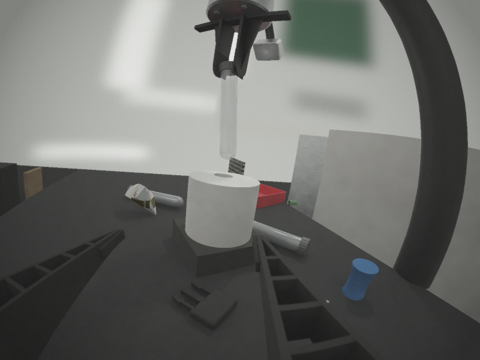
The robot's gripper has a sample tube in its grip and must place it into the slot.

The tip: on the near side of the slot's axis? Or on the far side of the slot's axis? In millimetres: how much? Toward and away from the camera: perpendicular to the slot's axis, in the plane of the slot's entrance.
Unclear from this view: somewhere between 14 mm to the near side and 9 mm to the far side. I'd look again from closer, or from another side.

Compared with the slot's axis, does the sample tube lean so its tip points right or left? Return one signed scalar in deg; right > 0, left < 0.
7

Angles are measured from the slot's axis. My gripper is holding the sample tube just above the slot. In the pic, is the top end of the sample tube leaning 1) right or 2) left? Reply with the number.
2
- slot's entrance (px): (223, 175)
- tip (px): (227, 159)
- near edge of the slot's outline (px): (223, 177)
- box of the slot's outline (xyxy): [213, 173, 232, 177]
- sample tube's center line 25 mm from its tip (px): (228, 135)
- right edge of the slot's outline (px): (233, 176)
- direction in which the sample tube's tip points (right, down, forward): [-0.01, 0.99, 0.13]
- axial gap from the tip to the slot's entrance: 16 mm
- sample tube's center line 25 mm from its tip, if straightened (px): (231, 135)
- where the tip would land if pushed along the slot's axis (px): (225, 175)
